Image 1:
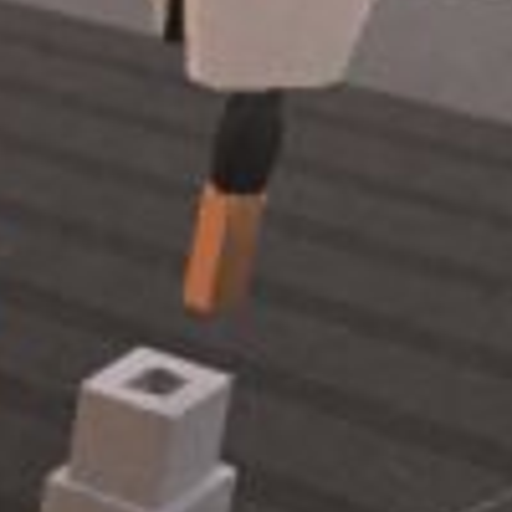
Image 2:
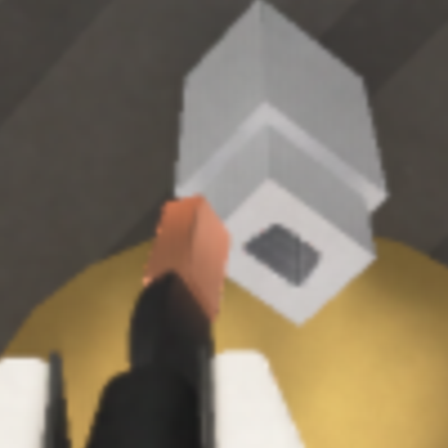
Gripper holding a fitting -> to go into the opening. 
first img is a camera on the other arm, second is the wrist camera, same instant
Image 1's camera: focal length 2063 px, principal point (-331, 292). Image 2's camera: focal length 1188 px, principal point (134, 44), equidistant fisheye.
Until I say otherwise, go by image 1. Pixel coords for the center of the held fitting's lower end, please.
(213, 304)
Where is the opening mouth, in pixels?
(157, 381)
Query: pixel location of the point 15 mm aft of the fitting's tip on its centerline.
(236, 195)
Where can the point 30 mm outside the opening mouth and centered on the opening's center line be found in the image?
(193, 160)
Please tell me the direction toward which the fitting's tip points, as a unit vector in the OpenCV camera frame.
[-0.12, 0.94, 0.32]
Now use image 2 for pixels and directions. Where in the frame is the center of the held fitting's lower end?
(200, 224)
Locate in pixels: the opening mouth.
(285, 255)
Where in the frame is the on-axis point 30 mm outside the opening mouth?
(294, 430)
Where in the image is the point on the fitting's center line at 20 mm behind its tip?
(176, 327)
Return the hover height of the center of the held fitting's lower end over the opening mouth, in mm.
7
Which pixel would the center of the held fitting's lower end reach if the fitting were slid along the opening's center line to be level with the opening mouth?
(202, 190)
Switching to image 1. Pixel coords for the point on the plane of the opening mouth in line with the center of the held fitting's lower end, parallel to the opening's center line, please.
(204, 352)
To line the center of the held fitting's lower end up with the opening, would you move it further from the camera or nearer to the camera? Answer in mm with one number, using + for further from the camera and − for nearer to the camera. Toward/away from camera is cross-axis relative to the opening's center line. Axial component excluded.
-12
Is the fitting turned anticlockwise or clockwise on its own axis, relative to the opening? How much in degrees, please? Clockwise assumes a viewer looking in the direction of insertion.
18° clockwise
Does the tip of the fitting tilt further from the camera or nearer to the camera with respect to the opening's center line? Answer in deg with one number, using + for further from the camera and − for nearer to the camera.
-5
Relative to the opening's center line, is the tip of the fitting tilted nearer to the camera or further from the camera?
nearer
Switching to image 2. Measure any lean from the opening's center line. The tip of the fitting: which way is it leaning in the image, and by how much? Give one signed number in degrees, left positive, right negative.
-4°
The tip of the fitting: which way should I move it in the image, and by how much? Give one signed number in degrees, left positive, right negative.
4°
